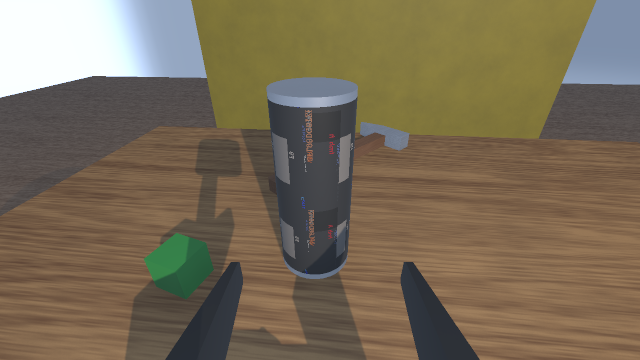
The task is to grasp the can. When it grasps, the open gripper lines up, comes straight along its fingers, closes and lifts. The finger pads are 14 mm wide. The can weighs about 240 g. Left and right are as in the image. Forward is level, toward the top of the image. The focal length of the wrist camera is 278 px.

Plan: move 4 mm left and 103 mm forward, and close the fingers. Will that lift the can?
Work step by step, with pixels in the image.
Open fingertips: (268, 167) and (363, 167)
Their height above the table: 67 mm
Way in: clear.
The fingers overlap it by 52 mm from their tips.
Width at the pads: 52 mm
Once gripped, the pads press on it head-on.
Weight: about 240 g
Center of mass: (314, 184)
The pads can hold that.
Answer: Yes.

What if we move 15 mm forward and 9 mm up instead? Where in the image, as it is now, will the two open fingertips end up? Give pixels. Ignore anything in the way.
(246, 233) and (397, 233)

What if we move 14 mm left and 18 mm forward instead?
(223, 243) and (366, 242)

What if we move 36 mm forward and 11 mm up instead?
(254, 205) and (388, 205)

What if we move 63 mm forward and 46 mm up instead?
(256, 130) and (385, 129)

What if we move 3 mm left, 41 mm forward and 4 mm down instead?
(253, 221) and (378, 221)

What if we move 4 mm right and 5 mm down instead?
(251, 277) and (408, 277)
